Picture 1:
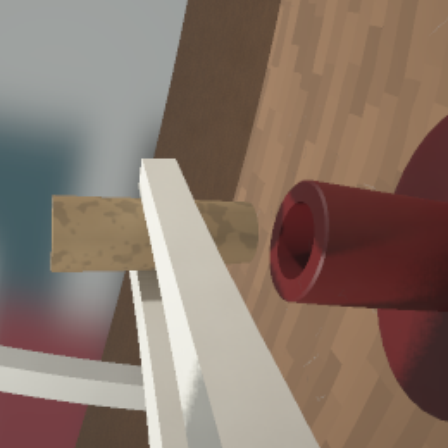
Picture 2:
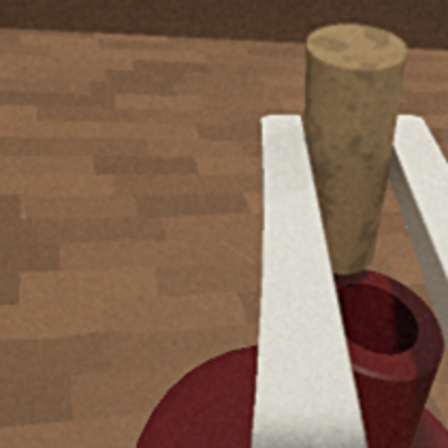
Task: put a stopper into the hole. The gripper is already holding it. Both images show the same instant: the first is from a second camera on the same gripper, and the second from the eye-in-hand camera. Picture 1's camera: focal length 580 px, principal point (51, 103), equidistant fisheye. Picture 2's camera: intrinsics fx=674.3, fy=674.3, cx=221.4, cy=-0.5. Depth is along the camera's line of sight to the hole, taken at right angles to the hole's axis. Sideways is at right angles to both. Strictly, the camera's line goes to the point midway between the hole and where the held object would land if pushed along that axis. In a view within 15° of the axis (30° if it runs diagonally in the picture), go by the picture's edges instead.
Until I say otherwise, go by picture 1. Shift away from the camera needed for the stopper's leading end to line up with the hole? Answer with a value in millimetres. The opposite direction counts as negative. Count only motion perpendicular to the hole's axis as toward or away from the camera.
-8.8
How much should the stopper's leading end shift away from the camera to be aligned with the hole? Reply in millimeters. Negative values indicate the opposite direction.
-8.8
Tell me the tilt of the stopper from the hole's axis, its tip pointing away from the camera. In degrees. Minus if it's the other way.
-2
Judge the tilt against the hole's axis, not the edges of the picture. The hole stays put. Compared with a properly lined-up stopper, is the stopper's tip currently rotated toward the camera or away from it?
The tip is rotated 2° toward the camera.
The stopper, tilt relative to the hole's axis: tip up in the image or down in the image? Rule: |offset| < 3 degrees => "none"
Up
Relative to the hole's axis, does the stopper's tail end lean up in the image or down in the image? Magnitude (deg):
Down, 9 degrees
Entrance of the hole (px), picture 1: (295, 240)
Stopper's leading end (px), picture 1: (247, 232)
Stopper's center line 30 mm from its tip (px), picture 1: (66, 233)
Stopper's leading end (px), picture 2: (338, 247)
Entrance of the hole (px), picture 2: (373, 316)
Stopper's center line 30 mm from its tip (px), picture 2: (354, 61)
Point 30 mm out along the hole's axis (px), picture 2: (431, 124)
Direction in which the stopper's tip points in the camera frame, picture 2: [0.00, 0.92, 0.40]
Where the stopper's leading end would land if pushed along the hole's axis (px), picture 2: (331, 272)
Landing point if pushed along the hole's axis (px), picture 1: (272, 235)
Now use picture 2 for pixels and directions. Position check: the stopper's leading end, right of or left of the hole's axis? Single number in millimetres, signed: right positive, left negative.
-7.0
